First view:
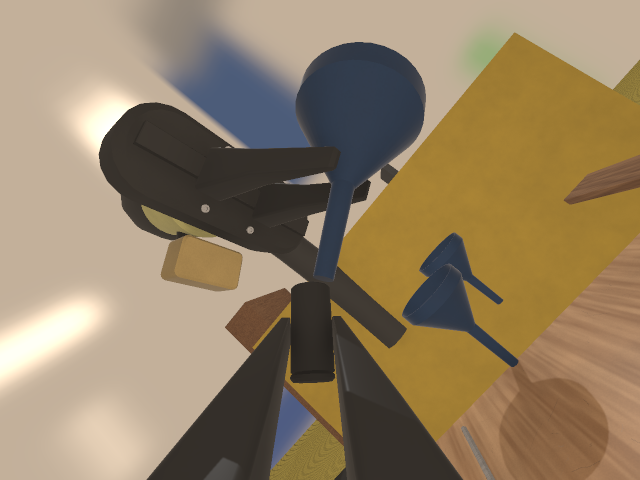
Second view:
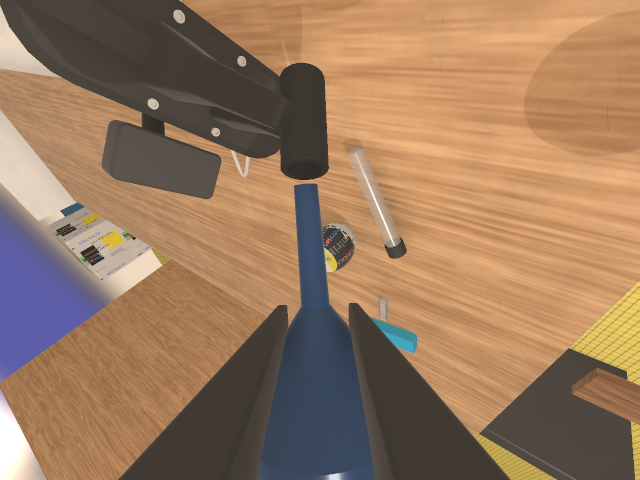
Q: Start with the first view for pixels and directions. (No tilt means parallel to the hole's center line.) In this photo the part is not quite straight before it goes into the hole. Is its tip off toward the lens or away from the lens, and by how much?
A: Away from the lens, 9°
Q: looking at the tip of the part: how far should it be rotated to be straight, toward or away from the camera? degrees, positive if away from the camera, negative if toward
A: -9°
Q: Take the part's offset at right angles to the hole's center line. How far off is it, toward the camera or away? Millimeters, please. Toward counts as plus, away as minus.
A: +4.5 mm
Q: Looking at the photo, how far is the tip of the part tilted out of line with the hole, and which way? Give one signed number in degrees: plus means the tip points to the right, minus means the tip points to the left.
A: -14°
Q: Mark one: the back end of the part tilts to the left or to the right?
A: right
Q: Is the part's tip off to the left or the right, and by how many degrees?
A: The left, 14°
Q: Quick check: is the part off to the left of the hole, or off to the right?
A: It's off to the right.
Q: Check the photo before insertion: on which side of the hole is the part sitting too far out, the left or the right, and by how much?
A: The right, 5.2 mm
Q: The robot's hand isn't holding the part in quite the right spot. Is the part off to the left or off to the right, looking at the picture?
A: It's off to the right.
